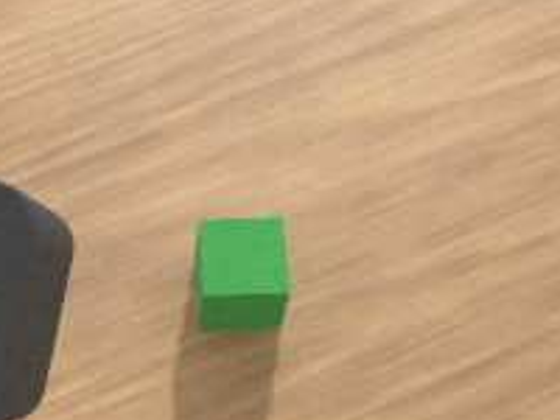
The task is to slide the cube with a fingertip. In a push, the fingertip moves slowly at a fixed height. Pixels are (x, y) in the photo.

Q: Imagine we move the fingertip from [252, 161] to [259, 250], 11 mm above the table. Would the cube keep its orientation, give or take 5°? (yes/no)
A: no
